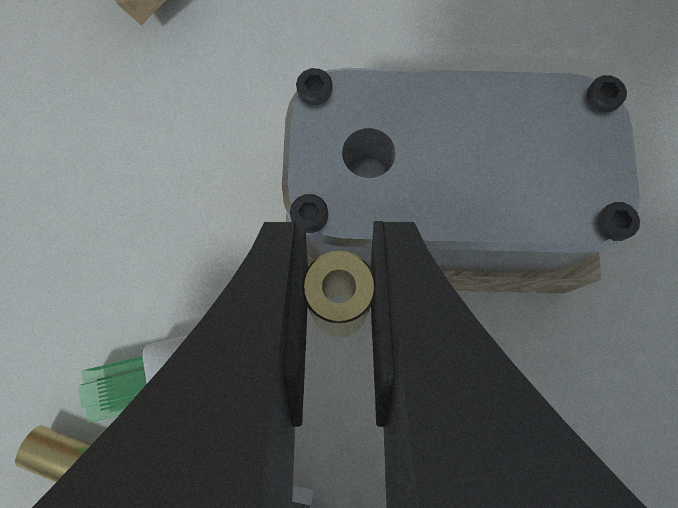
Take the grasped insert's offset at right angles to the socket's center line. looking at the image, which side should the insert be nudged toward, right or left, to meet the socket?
right
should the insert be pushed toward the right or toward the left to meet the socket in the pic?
toward the right
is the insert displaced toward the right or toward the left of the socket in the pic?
toward the left
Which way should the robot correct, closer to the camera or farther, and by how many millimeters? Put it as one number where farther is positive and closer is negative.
+30.1 mm
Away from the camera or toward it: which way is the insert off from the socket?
toward
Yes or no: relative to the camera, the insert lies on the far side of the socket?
No
